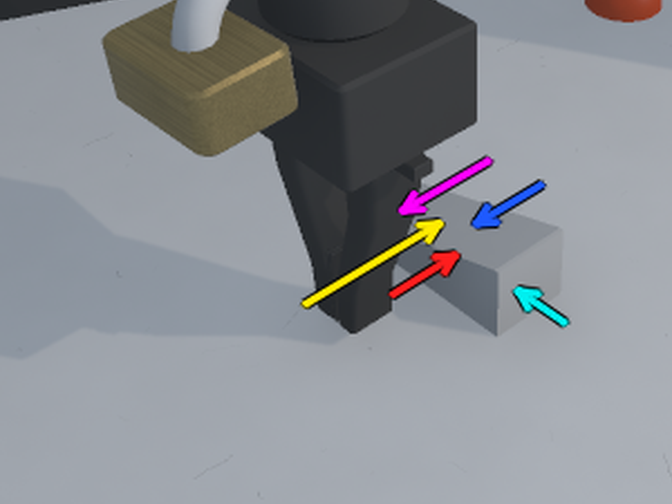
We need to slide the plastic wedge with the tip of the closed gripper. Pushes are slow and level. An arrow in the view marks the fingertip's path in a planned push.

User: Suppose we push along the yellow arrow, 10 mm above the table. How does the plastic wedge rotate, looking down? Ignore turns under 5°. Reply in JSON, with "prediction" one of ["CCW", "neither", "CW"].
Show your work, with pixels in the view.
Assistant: The push goes from [305, 304] to [439, 223].
In the view, it goes mostly right.
The center of mass is at [462, 247].
The push's line passes above the center of mass.
Pushing right, above the center of mass, turns it clockwise.
Answer: {"prediction": "CW"}
